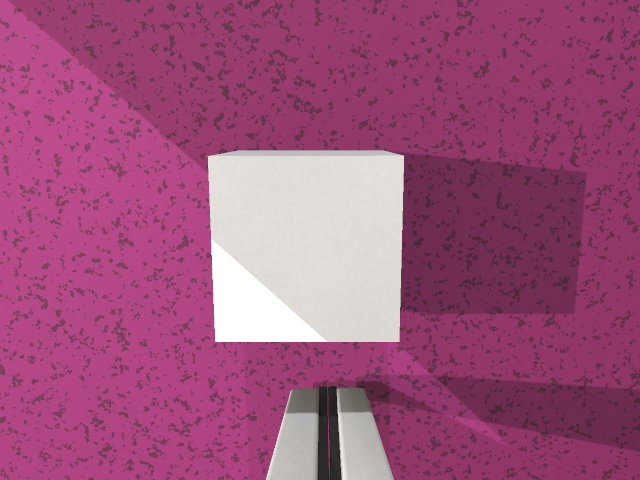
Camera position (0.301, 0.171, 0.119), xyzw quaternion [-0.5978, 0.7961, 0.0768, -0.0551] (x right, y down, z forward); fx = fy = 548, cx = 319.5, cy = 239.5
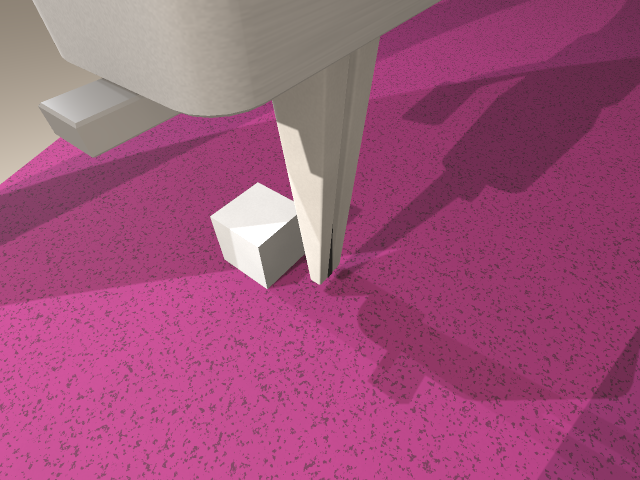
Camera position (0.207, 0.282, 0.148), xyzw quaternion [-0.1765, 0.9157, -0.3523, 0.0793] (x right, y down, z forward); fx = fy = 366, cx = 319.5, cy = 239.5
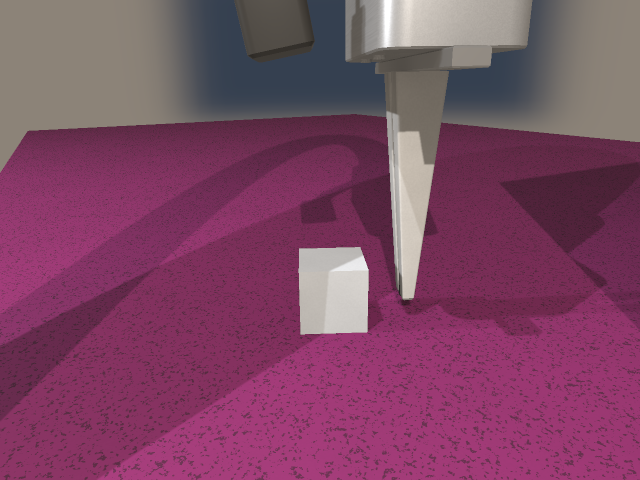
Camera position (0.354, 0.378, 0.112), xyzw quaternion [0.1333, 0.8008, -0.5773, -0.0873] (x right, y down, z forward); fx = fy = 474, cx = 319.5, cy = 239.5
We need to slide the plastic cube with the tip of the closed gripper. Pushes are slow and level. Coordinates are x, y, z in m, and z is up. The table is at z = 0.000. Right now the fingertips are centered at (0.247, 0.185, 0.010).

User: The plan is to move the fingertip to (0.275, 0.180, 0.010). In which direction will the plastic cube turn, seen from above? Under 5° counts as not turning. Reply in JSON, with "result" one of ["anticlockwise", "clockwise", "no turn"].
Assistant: {"result": "no turn"}

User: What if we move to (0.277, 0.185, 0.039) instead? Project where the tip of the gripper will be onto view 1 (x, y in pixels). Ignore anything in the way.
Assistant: (278, 314)
